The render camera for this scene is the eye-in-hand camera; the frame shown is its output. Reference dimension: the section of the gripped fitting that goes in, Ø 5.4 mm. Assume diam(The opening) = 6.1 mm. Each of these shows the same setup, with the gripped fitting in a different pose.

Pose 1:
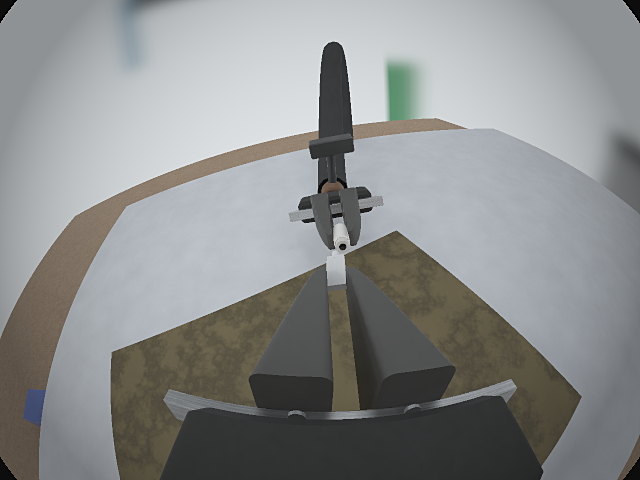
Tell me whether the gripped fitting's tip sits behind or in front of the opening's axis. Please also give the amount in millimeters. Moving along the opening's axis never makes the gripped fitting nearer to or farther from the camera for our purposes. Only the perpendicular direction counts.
In front, 3 mm
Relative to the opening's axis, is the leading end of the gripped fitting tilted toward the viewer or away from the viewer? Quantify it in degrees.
Toward, 8°
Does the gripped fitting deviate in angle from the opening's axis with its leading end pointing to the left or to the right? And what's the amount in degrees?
Right, 2°
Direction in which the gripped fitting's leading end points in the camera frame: [0.03, -0.52, 0.85]

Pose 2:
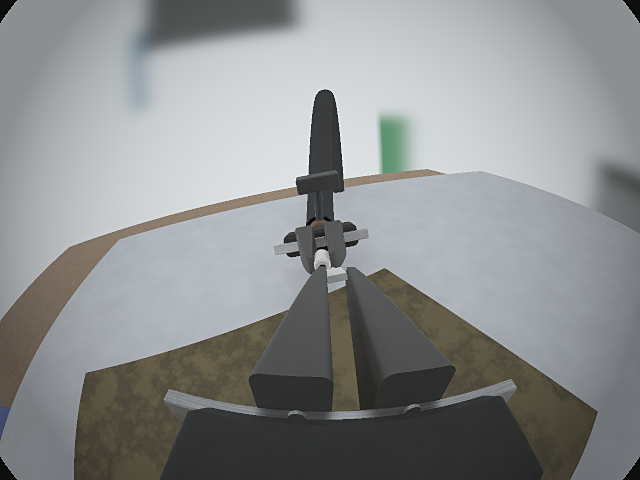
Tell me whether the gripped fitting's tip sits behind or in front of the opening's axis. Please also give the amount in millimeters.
Behind, 2 mm
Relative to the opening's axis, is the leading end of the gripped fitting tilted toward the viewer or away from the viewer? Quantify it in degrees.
Away, 10°
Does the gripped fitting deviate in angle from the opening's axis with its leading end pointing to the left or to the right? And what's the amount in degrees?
Left, 2°
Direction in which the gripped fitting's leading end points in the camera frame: [-0.02, 0.00, 1.00]

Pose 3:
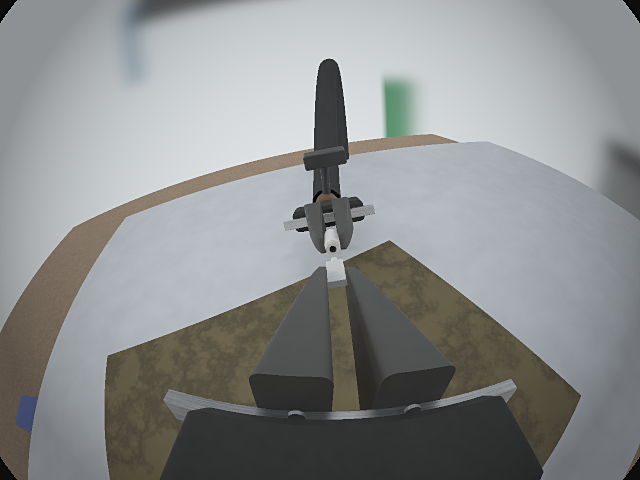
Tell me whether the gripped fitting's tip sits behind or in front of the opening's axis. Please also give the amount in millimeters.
0 mm
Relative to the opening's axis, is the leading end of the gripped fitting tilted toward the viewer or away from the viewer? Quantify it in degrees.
0°
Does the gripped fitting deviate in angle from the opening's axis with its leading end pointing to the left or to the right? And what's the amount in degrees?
0°
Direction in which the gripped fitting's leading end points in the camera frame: [0.01, -0.32, 0.95]

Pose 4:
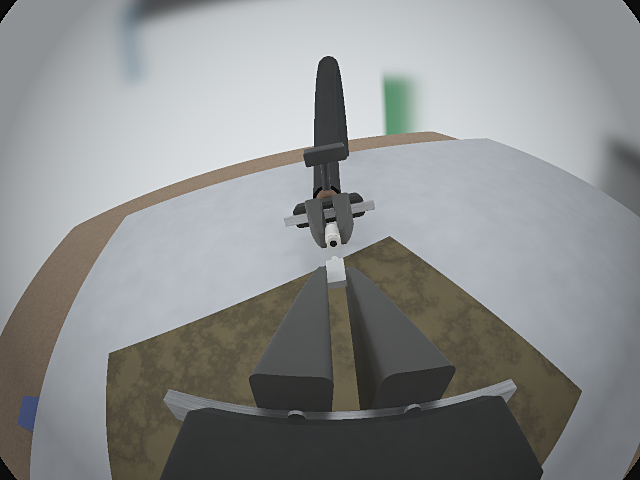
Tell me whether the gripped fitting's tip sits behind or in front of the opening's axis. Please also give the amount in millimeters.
Behind, 3 mm
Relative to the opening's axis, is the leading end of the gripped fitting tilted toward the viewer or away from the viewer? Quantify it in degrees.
Toward, 2°
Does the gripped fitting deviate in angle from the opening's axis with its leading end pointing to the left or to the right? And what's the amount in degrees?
Right, 1°
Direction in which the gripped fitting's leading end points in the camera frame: [0.02, -0.36, 0.93]

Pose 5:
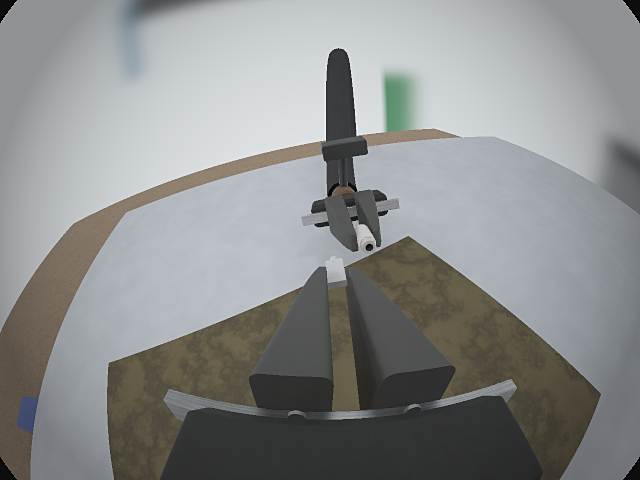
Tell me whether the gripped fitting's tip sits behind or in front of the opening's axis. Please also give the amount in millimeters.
0 mm
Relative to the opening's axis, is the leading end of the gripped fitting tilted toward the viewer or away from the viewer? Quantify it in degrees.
Toward, 1°
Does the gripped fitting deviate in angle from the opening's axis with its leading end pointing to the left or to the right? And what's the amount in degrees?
Left, 1°
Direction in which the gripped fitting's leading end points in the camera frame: [-0.01, -0.35, 0.93]
